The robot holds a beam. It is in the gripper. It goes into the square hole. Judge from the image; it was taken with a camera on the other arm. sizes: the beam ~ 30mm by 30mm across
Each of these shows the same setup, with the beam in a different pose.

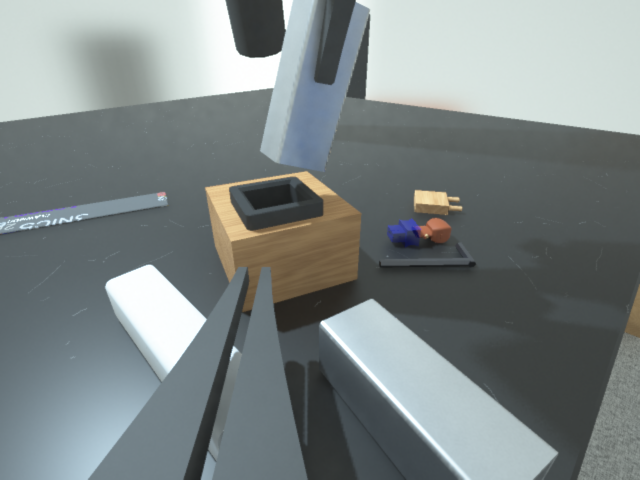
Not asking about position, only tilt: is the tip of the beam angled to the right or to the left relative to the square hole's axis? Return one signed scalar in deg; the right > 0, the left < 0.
-17

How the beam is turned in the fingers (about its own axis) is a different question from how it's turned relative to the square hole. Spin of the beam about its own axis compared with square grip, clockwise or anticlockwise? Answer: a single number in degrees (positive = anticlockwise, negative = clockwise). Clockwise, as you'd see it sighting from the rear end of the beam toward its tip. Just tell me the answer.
0

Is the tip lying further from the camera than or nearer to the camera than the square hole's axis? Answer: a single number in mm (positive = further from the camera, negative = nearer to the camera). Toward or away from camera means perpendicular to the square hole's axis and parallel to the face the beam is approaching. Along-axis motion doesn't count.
+4.8

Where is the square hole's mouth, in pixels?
(274, 193)

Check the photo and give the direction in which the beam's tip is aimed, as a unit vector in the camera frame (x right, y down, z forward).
[-0.26, 0.91, 0.32]

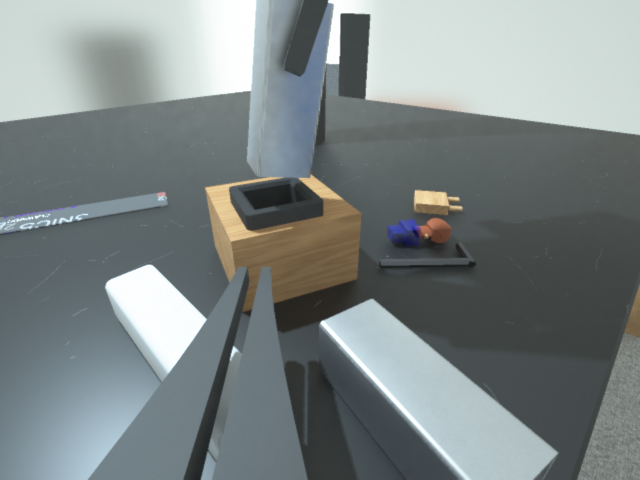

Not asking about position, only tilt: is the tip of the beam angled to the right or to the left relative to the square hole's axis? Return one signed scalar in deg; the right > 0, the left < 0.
-9

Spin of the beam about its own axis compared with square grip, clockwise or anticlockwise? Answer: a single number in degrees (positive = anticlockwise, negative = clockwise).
+8

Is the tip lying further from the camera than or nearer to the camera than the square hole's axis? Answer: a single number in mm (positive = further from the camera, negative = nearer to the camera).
+2.2

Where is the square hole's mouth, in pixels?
(274, 193)

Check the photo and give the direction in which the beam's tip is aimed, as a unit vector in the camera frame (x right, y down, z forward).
[-0.14, 0.89, 0.44]

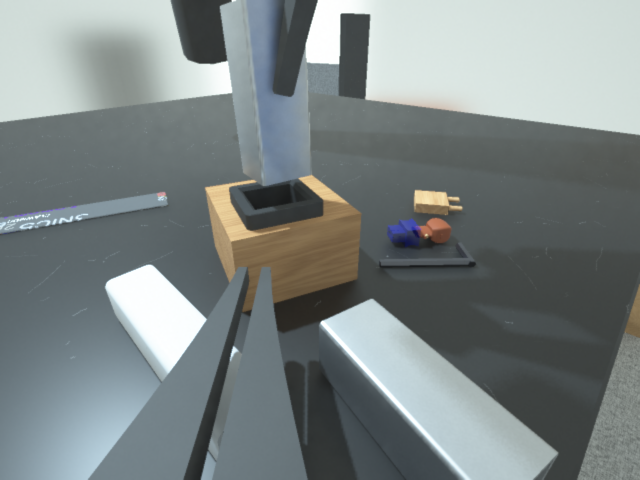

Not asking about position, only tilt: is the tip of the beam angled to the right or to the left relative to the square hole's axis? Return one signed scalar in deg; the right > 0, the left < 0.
+2

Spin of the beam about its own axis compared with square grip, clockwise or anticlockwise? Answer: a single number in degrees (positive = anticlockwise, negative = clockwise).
0

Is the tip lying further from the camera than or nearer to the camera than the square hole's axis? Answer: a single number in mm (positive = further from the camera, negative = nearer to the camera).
+0.8

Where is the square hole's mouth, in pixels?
(274, 193)

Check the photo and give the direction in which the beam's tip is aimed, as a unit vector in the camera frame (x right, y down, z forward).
[0.04, 0.88, 0.47]

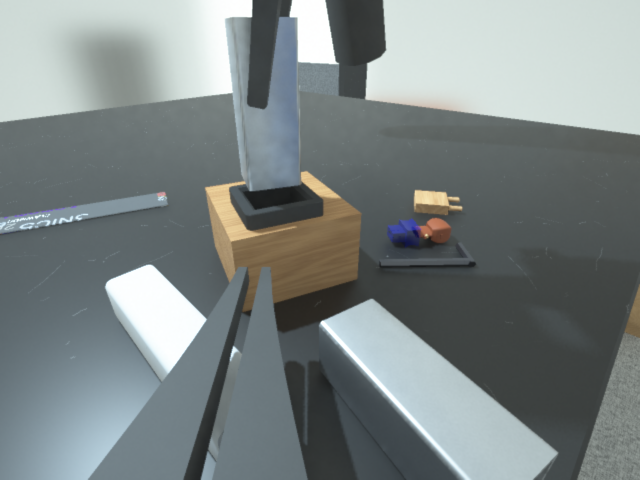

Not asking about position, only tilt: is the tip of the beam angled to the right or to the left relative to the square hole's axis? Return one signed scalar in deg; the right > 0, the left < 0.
0

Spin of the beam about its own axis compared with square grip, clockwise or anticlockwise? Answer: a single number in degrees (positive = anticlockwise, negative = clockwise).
+20

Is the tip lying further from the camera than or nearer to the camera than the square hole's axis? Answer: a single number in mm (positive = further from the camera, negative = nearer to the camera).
+8.1

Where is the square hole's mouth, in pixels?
(274, 193)

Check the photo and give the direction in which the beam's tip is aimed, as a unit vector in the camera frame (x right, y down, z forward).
[0.00, 0.87, 0.50]
